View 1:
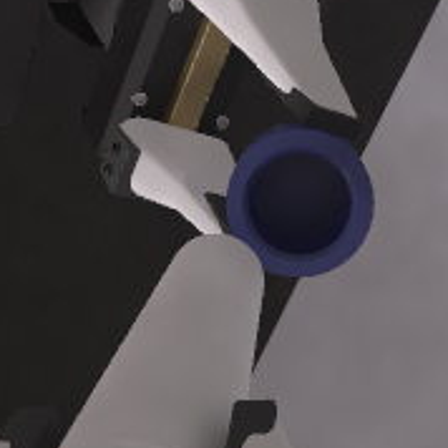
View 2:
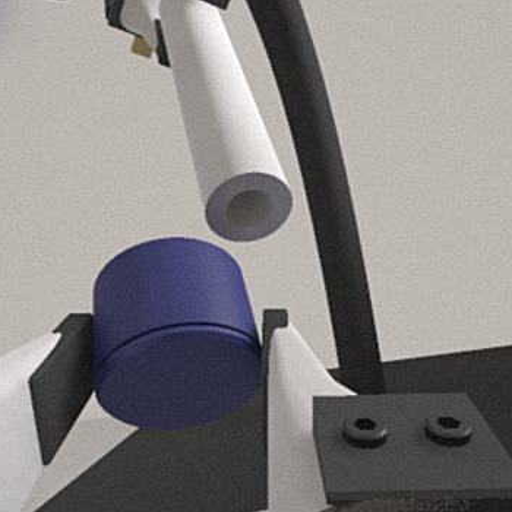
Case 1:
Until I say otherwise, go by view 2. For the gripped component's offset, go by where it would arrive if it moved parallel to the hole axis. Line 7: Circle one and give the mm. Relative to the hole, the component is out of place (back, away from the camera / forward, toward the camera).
Forward, toward the camera, 10.1 mm
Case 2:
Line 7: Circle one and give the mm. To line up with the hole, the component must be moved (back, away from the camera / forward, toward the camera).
Back, away from the camera, 10.1 mm
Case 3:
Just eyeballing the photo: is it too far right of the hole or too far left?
It's too far right.
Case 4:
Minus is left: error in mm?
24.8 mm
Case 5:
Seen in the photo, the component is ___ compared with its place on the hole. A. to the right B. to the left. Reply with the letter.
A
